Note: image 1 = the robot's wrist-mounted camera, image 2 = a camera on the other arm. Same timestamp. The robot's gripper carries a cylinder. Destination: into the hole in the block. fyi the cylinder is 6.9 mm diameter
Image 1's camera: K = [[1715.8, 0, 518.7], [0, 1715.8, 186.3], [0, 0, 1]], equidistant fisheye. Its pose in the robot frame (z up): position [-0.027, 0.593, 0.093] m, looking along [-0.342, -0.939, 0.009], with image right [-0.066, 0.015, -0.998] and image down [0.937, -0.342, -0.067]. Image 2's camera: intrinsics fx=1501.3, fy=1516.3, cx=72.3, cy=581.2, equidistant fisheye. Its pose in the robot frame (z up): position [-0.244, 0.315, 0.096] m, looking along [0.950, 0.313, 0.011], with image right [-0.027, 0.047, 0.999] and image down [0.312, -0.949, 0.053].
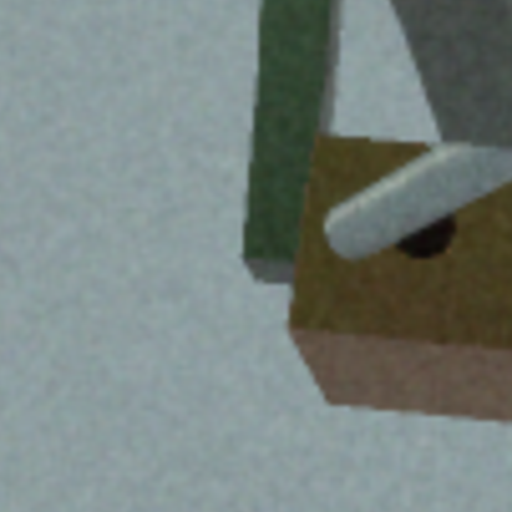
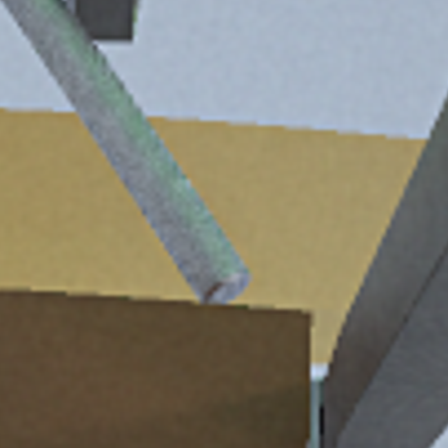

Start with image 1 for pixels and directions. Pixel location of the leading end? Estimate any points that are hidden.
(349, 232)
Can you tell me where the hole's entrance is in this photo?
(422, 226)
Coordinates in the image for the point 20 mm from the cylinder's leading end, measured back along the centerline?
(433, 185)
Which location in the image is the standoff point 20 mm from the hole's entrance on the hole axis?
(410, 169)
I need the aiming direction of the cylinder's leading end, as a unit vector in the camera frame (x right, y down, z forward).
[-0.54, 0.28, 0.80]
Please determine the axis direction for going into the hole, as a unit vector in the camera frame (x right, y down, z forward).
[0.02, 0.34, 0.94]
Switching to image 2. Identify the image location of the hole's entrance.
(163, 347)
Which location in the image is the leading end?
(228, 293)
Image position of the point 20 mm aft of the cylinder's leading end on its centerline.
(144, 164)
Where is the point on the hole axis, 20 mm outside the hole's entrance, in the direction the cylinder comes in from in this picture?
(172, 196)
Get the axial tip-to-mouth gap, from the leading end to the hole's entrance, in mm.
10 mm
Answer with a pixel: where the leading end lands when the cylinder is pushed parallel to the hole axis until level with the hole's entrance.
(225, 372)
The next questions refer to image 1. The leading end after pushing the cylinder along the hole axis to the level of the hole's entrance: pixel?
(358, 259)
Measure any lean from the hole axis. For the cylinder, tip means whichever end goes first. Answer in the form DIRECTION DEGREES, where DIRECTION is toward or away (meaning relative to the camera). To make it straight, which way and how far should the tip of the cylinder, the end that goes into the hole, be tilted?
toward 12
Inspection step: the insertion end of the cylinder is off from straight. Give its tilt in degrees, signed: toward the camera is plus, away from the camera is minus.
-12°
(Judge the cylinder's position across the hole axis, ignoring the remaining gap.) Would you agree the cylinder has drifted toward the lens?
Yes
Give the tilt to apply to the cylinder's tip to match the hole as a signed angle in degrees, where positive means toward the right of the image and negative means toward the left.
+32°
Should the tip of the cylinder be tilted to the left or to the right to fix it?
The tip should be tilted to the right.
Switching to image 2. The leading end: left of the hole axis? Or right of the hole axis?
Right
